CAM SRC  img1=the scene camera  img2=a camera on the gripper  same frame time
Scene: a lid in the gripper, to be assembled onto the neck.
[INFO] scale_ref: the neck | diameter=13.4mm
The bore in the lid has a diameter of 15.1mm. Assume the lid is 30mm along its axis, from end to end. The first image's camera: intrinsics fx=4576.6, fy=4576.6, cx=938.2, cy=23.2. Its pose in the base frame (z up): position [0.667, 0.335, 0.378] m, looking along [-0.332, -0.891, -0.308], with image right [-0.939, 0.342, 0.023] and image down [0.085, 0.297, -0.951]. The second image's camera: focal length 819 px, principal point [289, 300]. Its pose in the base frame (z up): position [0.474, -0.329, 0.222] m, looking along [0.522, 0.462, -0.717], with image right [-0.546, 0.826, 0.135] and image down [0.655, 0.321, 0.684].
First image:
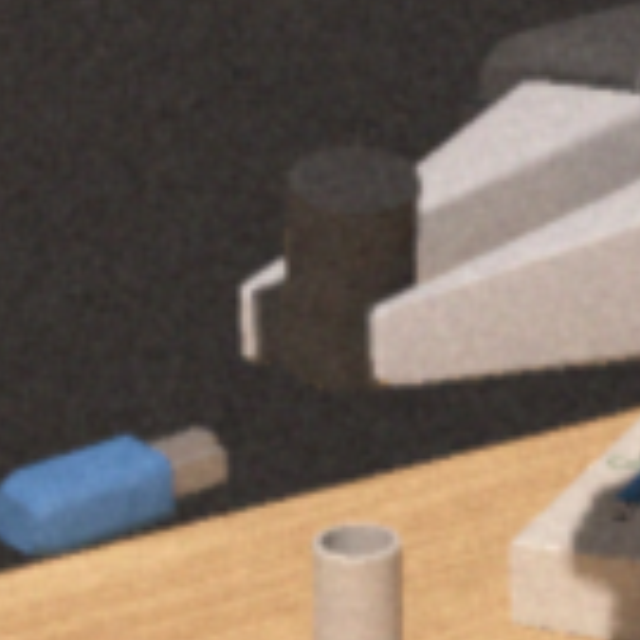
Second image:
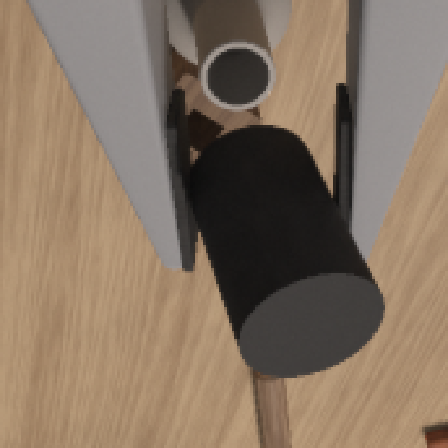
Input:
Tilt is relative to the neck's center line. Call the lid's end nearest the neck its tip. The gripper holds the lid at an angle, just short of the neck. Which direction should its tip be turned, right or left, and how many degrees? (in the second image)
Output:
Right, 8 degrees

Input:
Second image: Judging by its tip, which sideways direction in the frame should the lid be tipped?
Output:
Right

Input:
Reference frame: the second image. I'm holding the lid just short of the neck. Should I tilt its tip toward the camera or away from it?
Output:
Away from the camera.

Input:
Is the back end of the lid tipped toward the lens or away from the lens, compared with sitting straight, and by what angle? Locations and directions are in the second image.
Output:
Away from the lens, 6°

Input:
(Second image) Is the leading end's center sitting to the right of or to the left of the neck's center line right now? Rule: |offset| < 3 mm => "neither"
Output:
neither

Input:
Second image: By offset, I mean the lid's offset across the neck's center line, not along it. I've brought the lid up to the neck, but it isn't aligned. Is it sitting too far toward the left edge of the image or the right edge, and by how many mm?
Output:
The left edge, 1.0 mm
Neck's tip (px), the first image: [356, 540]
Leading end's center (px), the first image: [346, 357]
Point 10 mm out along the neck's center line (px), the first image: [355, 479]
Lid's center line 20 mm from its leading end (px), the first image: [351, 240]
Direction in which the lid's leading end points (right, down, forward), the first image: [-0.10, 0.88, 0.46]
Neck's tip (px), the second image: [238, 77]
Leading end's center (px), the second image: [250, 177]
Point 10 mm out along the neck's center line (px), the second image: [243, 106]
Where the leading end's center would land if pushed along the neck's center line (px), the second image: [233, 80]
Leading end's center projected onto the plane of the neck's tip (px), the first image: [349, 540]

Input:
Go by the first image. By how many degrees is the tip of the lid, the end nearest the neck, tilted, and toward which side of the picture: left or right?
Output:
3° to the left

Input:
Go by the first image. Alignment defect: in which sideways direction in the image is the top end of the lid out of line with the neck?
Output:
Right
